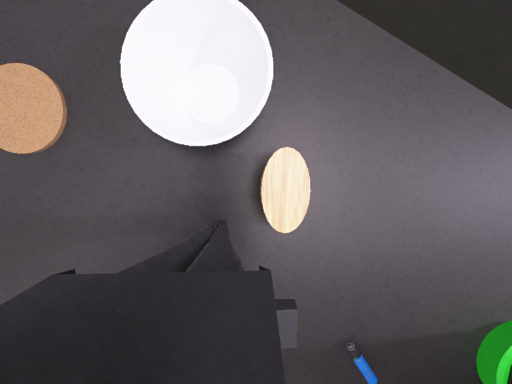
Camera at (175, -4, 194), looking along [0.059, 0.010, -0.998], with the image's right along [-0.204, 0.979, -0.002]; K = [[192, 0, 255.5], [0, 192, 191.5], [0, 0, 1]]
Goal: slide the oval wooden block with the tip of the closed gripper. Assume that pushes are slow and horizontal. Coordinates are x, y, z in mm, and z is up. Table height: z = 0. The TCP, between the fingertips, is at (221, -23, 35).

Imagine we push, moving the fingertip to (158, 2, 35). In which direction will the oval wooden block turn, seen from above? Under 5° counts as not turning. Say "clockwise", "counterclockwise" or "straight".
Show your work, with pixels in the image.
The push goes from (222, 228) to (267, 161).
In the image, it goes mostly up.
The center of mass is at (282, 189).
The push's line passes left of the center of mass.
Pushing up, left of the center of mass, turns it clockwise.
Answer: clockwise

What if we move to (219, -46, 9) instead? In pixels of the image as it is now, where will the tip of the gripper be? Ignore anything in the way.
(204, 215)

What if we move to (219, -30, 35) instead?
(214, 225)
